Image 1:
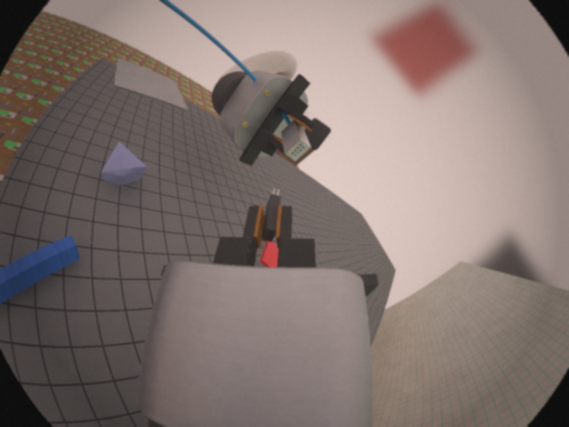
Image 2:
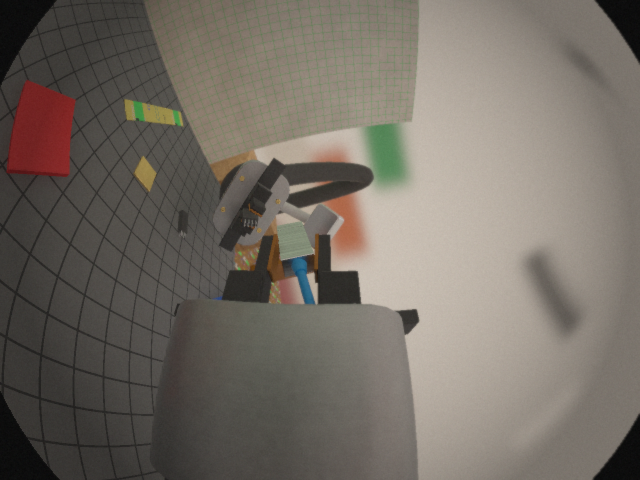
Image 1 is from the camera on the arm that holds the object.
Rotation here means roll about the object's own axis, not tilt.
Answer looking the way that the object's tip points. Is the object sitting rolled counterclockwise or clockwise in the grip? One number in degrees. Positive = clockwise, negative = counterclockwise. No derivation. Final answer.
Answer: +22.8

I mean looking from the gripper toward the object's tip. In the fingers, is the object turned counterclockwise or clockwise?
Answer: clockwise
